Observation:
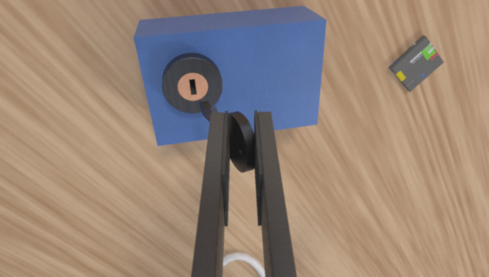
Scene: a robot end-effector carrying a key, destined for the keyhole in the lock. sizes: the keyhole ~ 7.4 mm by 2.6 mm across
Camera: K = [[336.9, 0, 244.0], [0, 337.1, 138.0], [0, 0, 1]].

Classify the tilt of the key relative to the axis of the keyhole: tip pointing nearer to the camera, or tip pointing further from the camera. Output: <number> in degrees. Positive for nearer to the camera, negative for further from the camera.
-4.4
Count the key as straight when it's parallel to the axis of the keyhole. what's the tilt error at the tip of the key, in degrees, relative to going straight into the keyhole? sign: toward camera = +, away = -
-4.4°
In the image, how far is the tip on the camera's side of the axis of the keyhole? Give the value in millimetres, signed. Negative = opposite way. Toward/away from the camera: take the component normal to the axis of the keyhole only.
-0.8
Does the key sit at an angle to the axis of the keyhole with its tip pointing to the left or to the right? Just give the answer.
left
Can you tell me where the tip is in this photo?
[201, 103]
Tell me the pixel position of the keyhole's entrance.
[192, 87]
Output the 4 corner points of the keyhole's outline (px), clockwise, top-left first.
[188, 79], [194, 78], [196, 94], [191, 95]
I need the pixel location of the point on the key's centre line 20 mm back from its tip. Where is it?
[219, 121]
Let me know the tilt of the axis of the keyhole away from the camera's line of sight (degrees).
23.5
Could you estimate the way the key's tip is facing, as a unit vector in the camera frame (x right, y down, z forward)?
[-0.42, -0.41, 0.81]
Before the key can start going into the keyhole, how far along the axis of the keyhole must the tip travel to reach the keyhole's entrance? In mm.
15.5 mm
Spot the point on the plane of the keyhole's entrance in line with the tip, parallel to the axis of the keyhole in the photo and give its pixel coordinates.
[199, 87]
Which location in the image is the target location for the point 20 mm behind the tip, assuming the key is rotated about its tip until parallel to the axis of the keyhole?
[206, 128]
